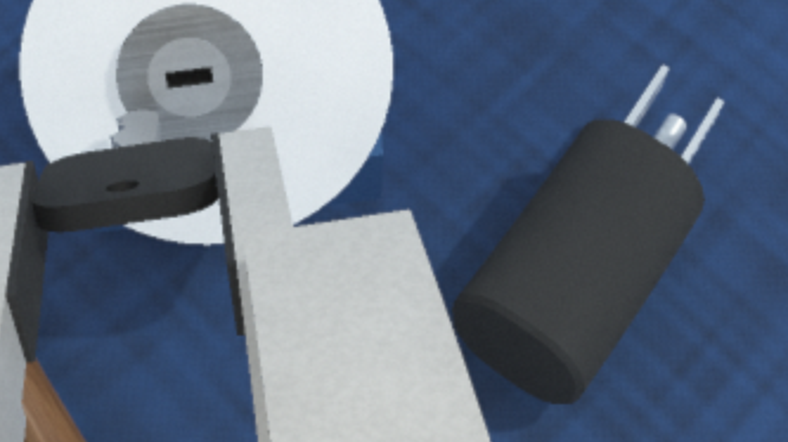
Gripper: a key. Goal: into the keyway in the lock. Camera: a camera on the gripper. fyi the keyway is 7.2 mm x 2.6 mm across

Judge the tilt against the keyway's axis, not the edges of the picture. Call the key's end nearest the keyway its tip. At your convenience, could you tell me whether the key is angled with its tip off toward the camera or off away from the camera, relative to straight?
Away

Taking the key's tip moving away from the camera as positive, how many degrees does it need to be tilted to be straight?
-7°

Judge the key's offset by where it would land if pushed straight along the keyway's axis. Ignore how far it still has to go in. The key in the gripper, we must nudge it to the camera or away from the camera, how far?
To the camera, 6 mm.

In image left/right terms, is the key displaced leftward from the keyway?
Yes

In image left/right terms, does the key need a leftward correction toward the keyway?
No

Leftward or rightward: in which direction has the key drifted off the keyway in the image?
Leftward
